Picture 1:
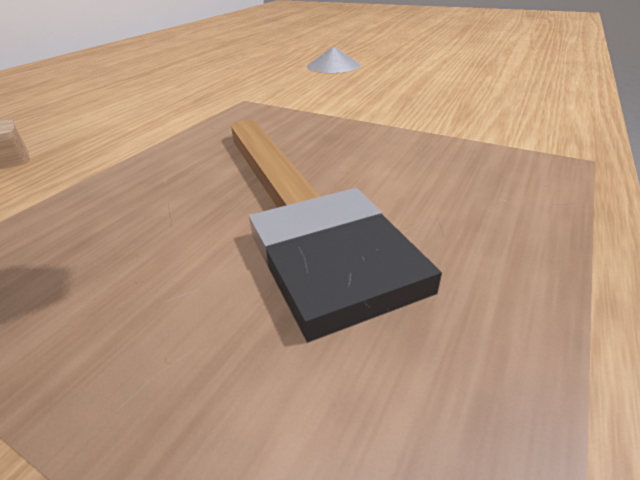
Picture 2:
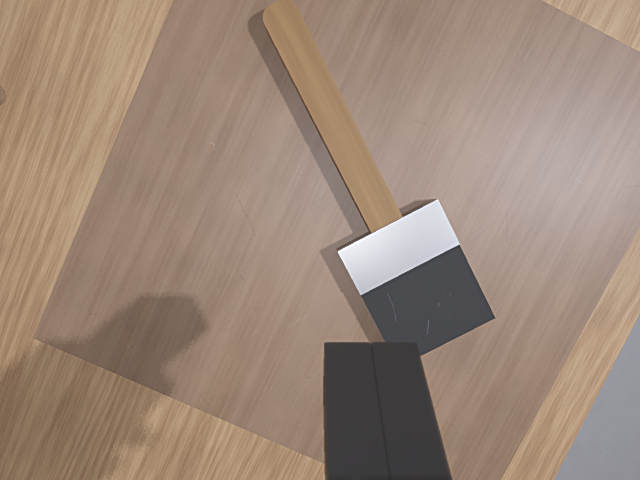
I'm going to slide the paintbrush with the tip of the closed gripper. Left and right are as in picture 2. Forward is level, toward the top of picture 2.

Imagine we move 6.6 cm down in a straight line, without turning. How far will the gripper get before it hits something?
All the way
